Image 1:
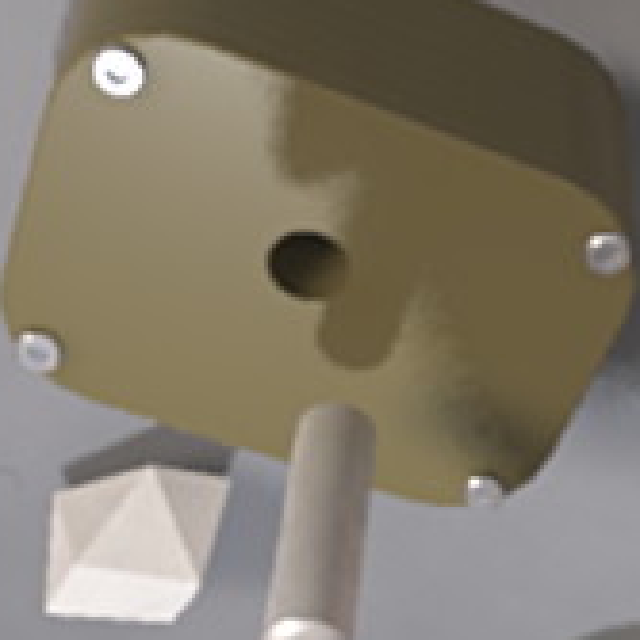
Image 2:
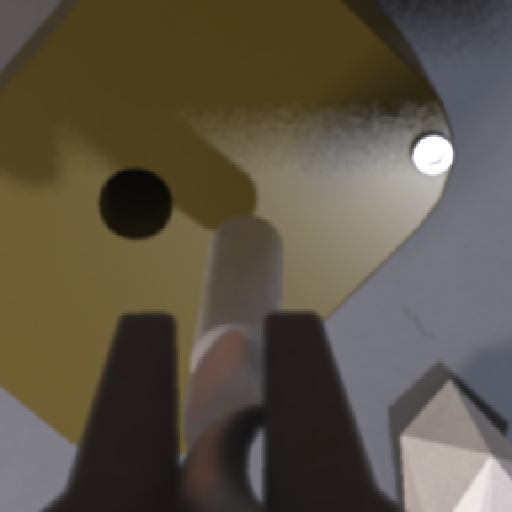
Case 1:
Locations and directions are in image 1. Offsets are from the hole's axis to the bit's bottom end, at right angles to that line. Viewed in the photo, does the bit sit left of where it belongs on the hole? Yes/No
No
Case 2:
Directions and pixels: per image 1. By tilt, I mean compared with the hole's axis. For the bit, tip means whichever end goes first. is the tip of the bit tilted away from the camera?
yes
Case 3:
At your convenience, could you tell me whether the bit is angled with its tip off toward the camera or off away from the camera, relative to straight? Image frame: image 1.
Away
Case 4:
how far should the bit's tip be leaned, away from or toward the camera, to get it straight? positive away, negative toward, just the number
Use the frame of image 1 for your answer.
-3°
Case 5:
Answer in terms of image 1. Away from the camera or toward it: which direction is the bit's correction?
Toward the camera.
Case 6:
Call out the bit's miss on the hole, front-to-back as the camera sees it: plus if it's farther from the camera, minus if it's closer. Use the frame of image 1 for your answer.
+12 mm
